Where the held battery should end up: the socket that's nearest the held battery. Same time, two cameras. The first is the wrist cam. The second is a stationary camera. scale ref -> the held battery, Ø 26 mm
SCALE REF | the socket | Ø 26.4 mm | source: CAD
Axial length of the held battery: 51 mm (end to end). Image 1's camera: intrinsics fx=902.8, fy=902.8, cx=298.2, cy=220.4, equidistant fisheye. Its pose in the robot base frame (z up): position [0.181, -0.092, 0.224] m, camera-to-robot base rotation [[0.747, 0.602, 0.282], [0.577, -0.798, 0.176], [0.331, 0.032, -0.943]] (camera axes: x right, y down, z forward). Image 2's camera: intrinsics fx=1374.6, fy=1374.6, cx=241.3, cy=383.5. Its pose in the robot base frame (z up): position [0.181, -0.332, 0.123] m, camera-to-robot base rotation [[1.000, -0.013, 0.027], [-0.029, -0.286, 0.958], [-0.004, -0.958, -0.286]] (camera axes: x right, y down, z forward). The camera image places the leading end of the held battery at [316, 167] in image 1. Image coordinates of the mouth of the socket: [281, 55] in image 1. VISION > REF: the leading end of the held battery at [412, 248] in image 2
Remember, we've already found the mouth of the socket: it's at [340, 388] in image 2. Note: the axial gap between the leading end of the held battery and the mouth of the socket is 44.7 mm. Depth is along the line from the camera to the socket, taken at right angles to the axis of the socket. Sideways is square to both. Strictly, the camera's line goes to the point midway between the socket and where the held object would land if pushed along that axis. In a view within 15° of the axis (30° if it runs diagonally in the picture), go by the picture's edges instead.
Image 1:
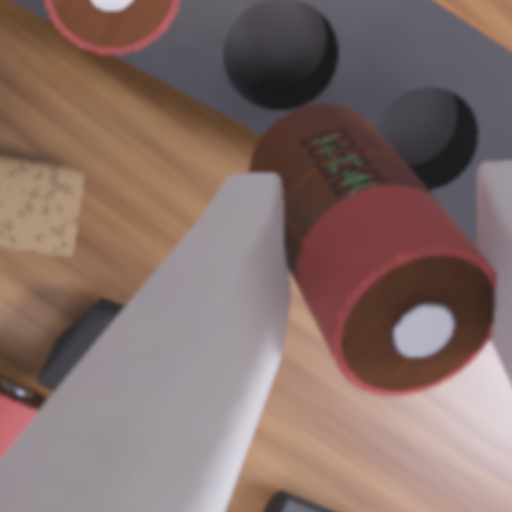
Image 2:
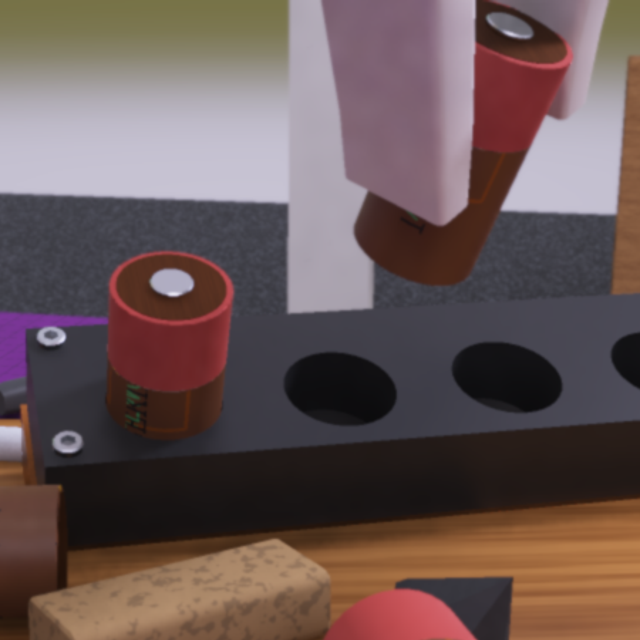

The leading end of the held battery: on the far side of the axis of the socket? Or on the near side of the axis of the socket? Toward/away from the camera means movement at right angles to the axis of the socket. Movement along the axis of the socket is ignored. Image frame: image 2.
Near side

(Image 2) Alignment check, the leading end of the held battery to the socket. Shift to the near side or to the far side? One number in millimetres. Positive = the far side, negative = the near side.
6

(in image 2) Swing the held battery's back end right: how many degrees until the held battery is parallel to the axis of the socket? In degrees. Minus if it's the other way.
-11.0

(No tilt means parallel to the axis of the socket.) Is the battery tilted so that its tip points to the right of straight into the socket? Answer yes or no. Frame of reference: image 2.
no
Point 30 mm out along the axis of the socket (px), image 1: [298, 88]
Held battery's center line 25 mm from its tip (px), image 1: [361, 236]
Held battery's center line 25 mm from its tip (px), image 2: [457, 145]
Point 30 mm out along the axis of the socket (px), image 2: [358, 282]
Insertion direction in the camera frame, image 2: [-0.08, 0.76, 0.64]
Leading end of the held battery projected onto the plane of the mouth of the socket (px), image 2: [379, 411]
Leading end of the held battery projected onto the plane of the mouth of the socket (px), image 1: [287, 102]

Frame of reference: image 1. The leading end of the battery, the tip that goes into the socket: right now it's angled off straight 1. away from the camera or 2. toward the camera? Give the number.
2

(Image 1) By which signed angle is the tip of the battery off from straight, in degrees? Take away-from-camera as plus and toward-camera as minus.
-10.2°

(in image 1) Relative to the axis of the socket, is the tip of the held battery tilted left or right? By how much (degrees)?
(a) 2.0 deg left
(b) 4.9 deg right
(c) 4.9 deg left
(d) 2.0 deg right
c
